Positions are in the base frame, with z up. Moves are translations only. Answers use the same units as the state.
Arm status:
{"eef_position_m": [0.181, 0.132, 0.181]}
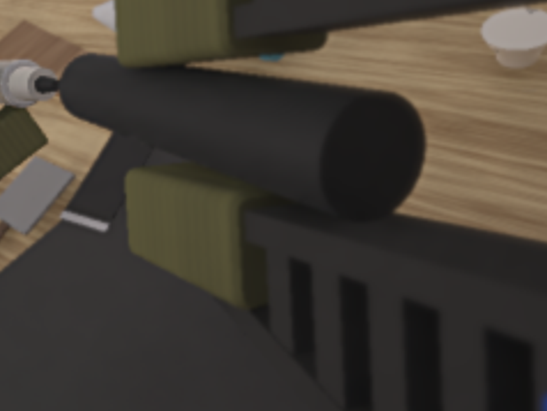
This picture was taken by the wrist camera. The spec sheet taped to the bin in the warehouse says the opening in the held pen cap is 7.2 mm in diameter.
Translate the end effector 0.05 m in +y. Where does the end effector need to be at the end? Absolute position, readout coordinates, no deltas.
[0.181, 0.182, 0.181]
